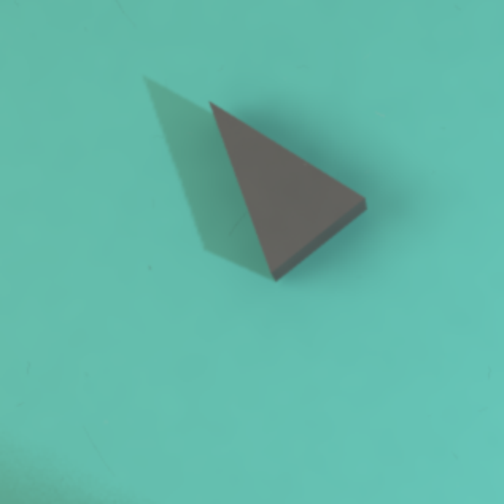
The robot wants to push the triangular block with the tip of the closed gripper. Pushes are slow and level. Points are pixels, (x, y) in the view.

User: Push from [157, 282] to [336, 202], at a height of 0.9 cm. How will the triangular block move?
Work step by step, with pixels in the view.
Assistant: In the view, it goes mostly right.
The center of mass is at [283, 195].
The push's line passes below the center of mass.
Pushing right, below the center of mass, turns it counterclockwise.
Answer: It slides, and turns counterclockwise by about 60° (seen from above).
